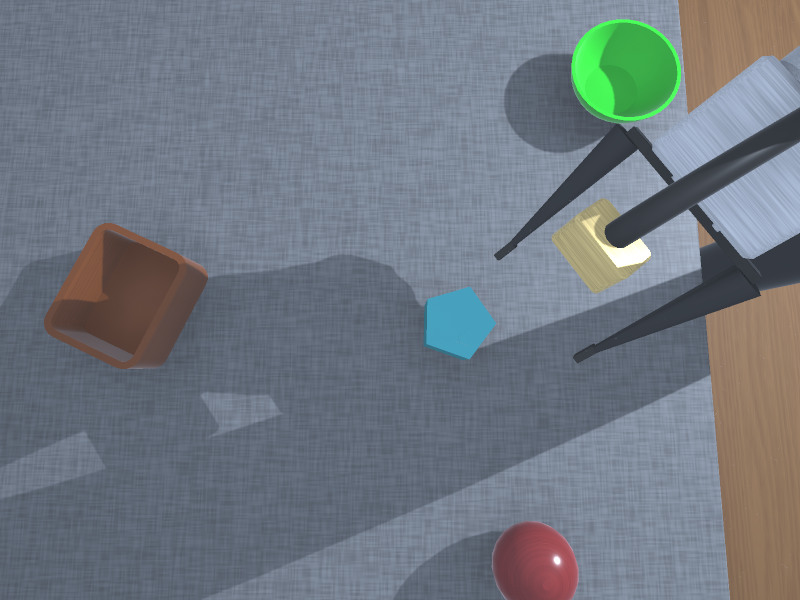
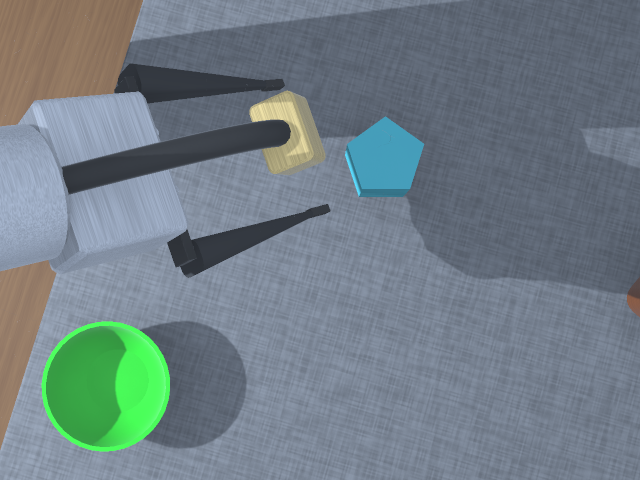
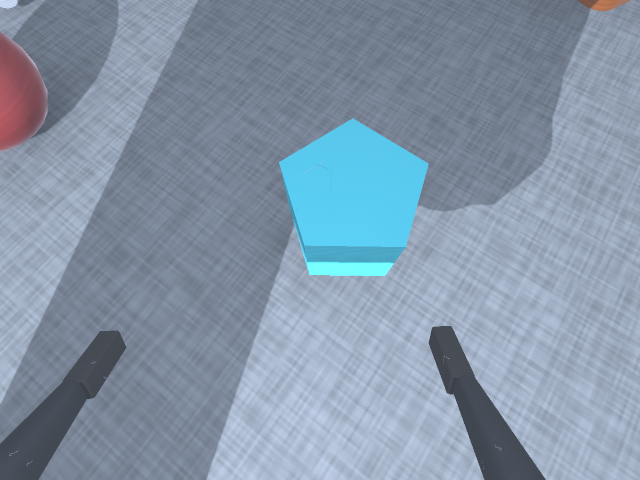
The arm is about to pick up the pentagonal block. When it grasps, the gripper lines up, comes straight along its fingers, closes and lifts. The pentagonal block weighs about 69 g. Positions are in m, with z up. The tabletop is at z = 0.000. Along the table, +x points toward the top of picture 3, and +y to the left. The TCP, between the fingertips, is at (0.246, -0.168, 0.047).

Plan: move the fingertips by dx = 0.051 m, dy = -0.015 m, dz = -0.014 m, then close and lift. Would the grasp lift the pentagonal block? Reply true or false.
true
